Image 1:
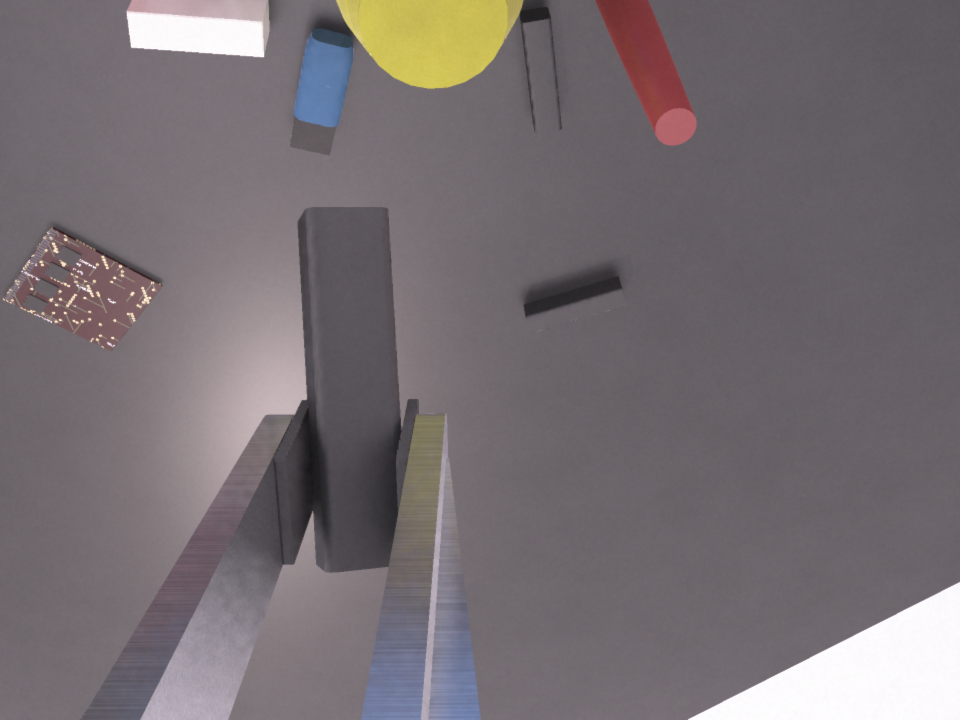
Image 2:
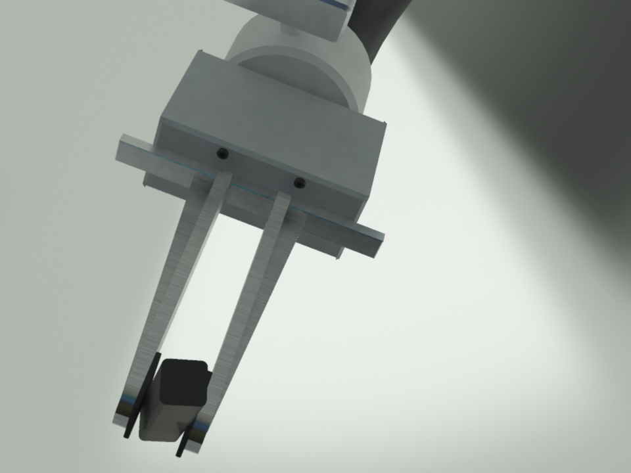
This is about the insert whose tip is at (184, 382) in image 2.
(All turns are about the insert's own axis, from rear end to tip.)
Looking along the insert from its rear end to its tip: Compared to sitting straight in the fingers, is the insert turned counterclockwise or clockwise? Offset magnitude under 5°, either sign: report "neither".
clockwise
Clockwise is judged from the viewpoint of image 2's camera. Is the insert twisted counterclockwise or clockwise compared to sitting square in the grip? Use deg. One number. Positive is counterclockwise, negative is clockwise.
18
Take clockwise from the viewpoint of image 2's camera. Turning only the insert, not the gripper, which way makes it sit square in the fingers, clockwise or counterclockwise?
clockwise
